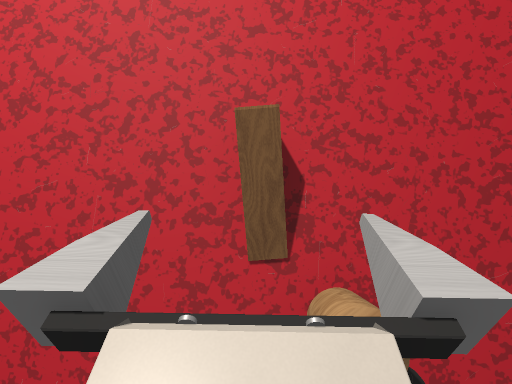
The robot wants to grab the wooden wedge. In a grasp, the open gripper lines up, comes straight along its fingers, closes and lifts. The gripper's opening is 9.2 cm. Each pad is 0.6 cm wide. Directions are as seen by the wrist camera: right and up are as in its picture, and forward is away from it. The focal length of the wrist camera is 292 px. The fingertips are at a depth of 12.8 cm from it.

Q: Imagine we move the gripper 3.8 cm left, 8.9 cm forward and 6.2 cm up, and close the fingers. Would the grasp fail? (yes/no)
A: yes
